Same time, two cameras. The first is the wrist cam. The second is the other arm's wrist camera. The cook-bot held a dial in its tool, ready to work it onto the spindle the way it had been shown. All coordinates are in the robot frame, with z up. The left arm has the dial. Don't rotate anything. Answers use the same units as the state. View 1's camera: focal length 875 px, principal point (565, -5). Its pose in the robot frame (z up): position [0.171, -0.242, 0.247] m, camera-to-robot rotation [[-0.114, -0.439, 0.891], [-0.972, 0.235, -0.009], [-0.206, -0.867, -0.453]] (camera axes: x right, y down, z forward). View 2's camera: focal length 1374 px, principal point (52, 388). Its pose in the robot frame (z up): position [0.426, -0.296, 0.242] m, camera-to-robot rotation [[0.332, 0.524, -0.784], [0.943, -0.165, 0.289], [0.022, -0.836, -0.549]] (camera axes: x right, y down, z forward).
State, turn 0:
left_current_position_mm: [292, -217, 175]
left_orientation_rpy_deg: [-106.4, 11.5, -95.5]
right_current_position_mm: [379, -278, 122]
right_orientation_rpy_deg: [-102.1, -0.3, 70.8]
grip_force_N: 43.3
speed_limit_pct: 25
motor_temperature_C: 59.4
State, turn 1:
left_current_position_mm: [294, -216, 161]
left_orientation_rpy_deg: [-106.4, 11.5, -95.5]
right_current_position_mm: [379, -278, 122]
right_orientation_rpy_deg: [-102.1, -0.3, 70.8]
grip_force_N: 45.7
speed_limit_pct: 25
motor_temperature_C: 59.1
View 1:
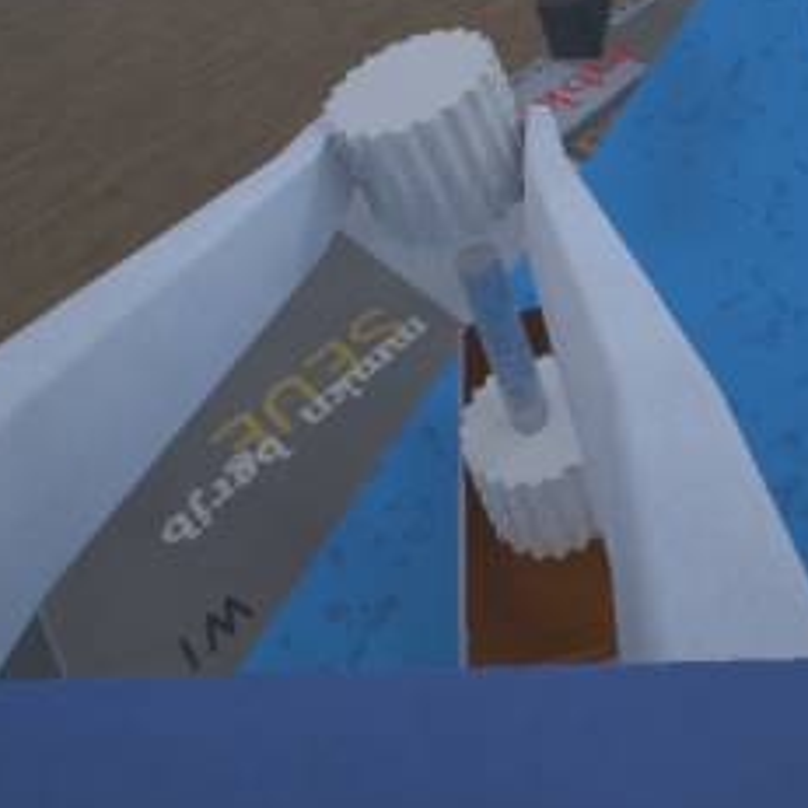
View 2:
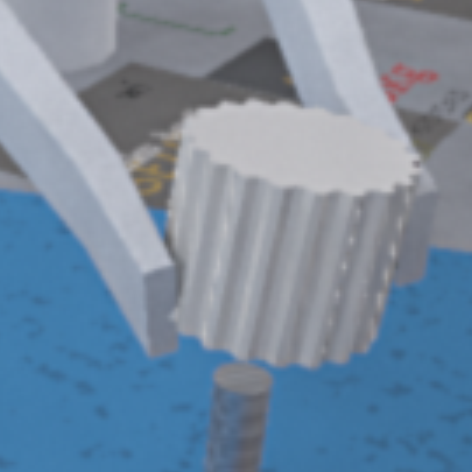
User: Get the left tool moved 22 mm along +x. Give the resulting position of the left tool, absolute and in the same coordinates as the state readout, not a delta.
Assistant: [316, -216, 161]
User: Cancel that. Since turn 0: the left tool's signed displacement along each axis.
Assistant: [2, 1, -14]
